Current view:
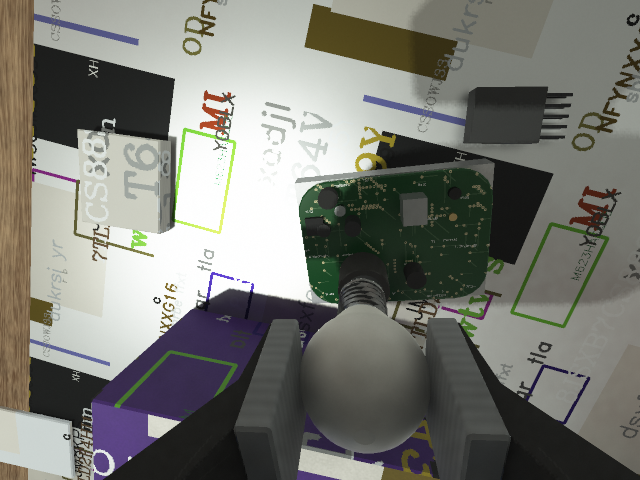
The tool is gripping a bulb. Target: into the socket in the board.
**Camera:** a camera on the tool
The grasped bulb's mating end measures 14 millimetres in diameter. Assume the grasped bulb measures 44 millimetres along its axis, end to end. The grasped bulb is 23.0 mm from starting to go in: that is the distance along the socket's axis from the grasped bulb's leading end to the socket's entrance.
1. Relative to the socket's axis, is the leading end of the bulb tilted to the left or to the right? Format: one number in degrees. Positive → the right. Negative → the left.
1
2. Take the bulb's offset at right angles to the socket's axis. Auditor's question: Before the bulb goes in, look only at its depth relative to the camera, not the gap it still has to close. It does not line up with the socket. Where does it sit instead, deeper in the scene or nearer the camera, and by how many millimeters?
Nearer the camera, 12.5 mm
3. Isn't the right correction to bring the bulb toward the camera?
No
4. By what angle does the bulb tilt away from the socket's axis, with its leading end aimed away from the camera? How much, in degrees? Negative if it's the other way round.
-1
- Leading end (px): (362, 296)
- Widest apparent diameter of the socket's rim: 38 px
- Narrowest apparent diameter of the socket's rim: 33 px
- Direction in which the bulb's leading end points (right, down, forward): [0.11, -0.40, 0.91]
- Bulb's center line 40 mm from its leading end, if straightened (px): (367, 412)
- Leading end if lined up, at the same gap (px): (365, 330)
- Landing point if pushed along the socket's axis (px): (360, 262)
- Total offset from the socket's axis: 12.5 mm
